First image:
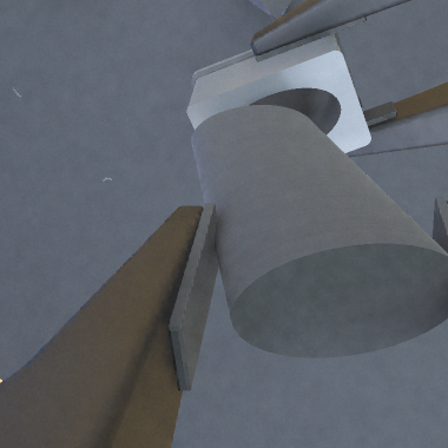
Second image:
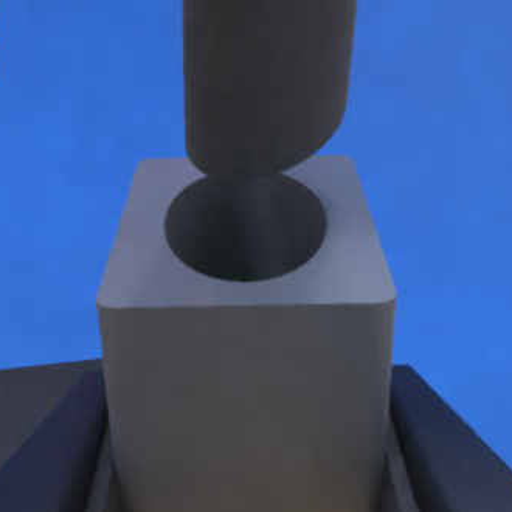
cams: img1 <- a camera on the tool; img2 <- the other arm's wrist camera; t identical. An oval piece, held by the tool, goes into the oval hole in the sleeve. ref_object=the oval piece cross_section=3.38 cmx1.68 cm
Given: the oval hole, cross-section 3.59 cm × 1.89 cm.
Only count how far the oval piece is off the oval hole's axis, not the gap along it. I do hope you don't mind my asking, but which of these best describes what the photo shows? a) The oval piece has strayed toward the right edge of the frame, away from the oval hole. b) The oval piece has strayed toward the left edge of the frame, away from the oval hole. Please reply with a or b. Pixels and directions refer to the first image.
b
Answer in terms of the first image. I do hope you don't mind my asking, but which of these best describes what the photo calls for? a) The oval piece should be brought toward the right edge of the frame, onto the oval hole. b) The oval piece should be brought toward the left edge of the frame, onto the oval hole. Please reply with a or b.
a
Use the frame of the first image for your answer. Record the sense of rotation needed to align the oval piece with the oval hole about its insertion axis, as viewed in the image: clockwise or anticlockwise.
anticlockwise
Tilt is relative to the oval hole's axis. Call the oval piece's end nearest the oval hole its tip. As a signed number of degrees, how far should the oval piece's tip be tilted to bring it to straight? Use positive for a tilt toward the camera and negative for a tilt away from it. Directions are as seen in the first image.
+6°
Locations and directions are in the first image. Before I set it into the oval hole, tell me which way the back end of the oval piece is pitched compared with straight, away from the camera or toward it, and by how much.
Toward the camera by 6°
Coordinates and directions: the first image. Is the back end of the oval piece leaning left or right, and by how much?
Right, 8°
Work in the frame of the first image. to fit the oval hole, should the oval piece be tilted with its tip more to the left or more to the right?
right
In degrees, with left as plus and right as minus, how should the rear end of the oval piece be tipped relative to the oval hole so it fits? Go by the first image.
+8°
